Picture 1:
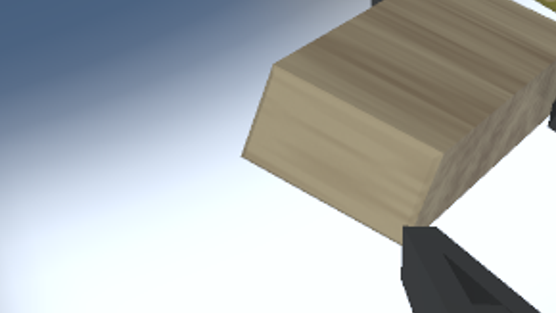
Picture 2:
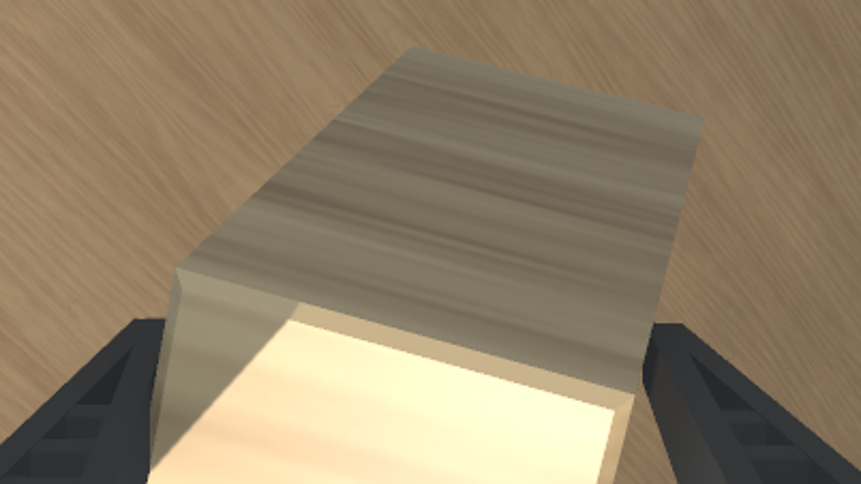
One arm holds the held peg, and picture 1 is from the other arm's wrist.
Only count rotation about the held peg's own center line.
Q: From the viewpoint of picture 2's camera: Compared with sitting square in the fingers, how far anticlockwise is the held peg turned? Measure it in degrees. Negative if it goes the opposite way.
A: -10.7
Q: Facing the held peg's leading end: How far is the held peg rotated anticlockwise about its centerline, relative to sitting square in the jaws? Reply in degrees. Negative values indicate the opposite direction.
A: 10.7
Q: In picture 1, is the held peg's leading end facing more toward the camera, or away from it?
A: toward
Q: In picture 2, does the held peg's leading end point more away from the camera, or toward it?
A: away
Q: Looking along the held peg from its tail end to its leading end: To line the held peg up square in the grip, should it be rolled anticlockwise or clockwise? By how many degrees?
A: 10.7° anticlockwise
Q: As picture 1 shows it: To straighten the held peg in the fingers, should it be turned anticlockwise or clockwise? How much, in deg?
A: 10.7° clockwise
